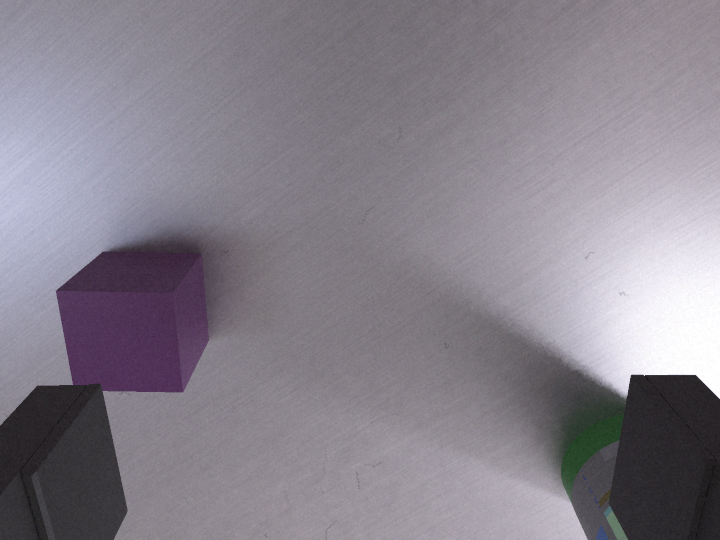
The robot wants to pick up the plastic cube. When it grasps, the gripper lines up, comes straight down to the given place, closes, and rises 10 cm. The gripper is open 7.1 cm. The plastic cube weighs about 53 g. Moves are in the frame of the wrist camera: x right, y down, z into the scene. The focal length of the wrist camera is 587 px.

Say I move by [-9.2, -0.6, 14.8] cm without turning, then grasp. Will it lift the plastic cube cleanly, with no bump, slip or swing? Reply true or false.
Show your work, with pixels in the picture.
Open fingertips: [40, 319] and [219, 316]
Their height above the table: 1.0 cm
Way in: clear.
The fingers overlap it by 2.9 cm from their tips.
Width at the pads: 3.9 cm
Once gripped, the pads press on it head-on.
Weight: about 53 g
Center of mass: [141, 318], 0.4 cm horizontally from the middle of where it's gripped
The pads can hold that.
Answer: true

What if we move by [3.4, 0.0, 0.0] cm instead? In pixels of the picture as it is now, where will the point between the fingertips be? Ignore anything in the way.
[610, 445]
